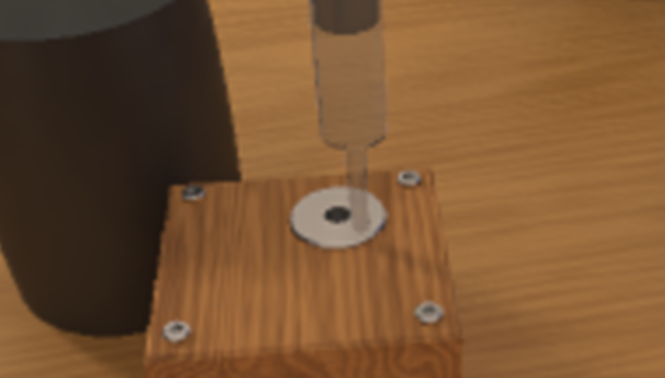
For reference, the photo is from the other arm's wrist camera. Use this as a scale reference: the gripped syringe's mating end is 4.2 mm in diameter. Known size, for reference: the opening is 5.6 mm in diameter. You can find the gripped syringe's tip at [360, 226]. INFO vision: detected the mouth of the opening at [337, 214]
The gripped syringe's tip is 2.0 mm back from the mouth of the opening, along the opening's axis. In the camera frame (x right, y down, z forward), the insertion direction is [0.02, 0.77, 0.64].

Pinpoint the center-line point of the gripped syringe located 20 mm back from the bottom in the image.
[354, 140]
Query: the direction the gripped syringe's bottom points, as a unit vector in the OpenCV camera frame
[0.02, 0.77, 0.64]
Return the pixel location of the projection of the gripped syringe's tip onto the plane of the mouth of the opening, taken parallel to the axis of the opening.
[360, 234]
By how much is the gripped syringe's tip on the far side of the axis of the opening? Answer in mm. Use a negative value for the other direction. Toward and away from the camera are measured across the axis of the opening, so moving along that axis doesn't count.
-7.0
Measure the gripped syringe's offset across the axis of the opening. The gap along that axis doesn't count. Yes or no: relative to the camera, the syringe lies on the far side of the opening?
No
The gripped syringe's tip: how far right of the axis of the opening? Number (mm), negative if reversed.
+4.3
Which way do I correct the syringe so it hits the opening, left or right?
left
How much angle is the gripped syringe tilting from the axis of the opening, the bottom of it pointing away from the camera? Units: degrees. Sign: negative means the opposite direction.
0
